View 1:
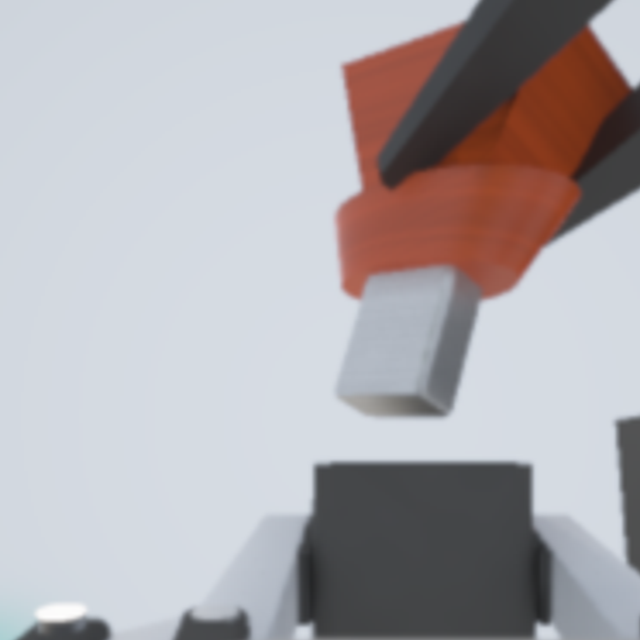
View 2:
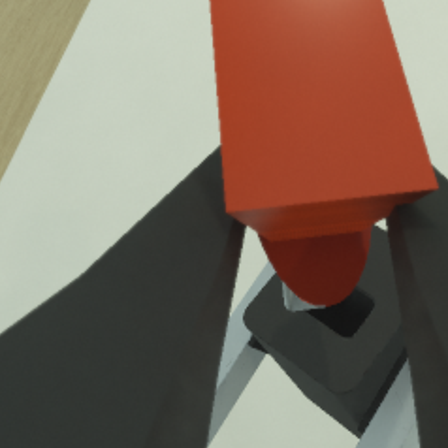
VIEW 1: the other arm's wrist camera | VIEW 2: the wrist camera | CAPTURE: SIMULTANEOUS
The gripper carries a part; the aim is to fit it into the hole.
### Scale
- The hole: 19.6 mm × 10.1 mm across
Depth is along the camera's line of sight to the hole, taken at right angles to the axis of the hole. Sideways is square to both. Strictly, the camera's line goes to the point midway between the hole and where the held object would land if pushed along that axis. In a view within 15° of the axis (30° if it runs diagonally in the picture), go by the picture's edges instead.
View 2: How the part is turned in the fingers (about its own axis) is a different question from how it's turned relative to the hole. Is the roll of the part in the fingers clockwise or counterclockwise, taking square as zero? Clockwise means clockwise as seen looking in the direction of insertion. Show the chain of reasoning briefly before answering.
Across its tip, its midline runs from [281, 271] to [324, 265]
Square in the fingers, that would run from [281, 268] to [325, 268]
So it's rolled about 9° counterclockwise
Answer: Counterclockwise

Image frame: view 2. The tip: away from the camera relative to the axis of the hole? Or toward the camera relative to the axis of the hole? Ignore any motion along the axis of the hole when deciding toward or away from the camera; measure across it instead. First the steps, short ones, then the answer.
View 2: tip at [303, 268], hole at [328, 298]
View 1: tip at [390, 406], hole at [412, 468]
Let g be the gap along the axis, d the offset away from view 2's camera, and s the offset to the right in view 2
s ≈ -1.2 mm
In view 2 it looks 7.9 mm out along the axis: 0.52 g + 0.86 d + 0.01 s = 7.9
In view 1 it looks 9.9 mm out along the axis: 1.0 g - 0.02 d - 0.06 s = 9.9
Solving: g = 9.9 mm, d = 3.2 mm
Answer: Away

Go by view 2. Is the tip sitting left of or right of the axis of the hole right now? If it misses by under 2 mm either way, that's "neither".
neither

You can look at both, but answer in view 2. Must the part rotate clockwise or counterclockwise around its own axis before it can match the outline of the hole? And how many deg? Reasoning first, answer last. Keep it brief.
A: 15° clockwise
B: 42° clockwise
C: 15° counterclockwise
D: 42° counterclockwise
Across its tip, its midline runs from [281, 271] to [324, 265]
Matched to the hole, that would run from [288, 283] to [317, 253]
So it's rolled about 42° clockwise
Answer: D

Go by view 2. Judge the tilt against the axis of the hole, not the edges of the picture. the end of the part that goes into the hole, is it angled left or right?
left

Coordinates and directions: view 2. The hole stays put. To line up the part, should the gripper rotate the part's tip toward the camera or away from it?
Rotate the tip 11° toward the camera.

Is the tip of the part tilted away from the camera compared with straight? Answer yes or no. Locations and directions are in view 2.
yes

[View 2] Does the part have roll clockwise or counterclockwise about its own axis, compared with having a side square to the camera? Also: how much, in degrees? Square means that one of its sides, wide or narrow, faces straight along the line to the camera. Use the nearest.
Counterclockwise, 9°

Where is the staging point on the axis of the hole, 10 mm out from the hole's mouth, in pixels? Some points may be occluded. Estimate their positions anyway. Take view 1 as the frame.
[412, 405]

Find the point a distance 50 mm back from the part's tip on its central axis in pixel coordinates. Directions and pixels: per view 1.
[464, 142]

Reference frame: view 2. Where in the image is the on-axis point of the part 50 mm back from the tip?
[306, 119]

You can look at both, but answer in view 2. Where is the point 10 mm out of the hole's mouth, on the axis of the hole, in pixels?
[315, 276]

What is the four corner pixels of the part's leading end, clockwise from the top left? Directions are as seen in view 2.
[276, 233], [318, 228], [331, 306], [286, 311]

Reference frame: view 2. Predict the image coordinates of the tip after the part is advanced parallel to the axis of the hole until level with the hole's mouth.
[316, 290]

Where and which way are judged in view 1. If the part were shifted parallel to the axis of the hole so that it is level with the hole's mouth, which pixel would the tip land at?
[390, 468]
